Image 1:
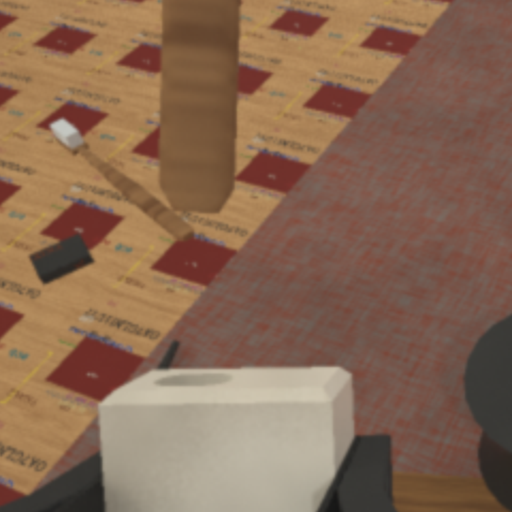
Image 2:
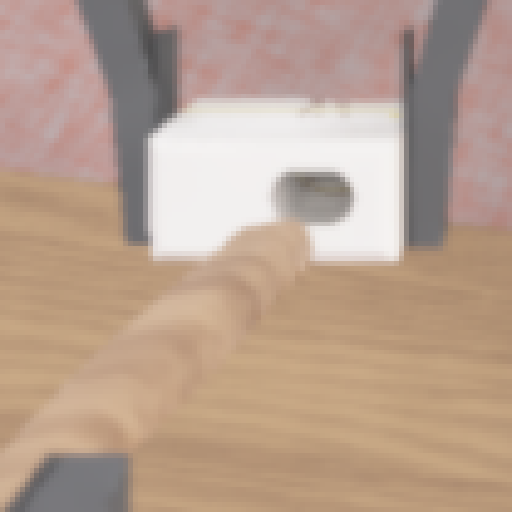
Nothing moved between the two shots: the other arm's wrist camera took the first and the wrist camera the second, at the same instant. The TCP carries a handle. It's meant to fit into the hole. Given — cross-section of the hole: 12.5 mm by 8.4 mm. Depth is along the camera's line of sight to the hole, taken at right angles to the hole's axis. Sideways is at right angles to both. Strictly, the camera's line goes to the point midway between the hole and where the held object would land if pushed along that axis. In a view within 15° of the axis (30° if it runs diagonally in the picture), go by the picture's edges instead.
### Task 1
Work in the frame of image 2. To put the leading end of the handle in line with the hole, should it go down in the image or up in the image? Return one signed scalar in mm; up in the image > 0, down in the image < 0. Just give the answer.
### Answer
0.7
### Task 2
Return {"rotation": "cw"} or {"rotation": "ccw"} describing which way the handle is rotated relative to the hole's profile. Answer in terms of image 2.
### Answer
{"rotation": "ccw"}
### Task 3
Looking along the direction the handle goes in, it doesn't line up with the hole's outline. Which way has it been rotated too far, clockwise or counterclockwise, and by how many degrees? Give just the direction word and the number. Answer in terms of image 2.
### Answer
counterclockwise 14
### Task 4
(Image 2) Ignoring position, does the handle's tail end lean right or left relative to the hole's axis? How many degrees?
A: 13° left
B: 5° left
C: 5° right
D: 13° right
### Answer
B
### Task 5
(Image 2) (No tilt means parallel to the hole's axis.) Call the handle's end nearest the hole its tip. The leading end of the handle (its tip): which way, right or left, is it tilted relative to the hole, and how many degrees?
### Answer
Right, 5°
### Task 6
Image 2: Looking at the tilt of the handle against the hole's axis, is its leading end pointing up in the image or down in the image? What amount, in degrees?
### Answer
0°
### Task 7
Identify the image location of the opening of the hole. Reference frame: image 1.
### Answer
x=195, y=379
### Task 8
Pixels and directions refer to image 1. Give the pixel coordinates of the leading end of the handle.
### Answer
x=196, y=212
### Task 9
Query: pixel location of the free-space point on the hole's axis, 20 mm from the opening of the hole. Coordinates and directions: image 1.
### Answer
x=188, y=256
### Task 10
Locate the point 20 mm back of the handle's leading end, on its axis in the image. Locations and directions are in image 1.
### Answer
x=199, y=83
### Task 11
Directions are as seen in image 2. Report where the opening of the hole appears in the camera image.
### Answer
x=312, y=197
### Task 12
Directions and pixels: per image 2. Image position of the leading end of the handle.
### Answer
x=277, y=242
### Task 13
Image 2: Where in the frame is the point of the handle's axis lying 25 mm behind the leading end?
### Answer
x=230, y=288
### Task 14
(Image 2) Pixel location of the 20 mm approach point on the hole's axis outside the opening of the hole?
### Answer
x=295, y=226
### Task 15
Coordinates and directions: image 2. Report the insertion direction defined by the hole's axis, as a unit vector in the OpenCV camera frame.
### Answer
[0.01, -0.15, 0.99]
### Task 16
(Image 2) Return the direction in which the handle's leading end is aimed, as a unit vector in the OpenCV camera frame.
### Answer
[0.09, -0.15, 0.99]
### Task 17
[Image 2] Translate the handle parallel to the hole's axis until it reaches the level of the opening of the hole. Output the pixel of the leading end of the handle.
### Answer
x=302, y=202
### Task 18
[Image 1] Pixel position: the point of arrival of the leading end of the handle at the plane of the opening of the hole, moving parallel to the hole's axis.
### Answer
x=205, y=378
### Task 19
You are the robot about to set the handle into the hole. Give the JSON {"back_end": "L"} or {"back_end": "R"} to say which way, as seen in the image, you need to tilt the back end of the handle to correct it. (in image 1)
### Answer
{"back_end": "L"}
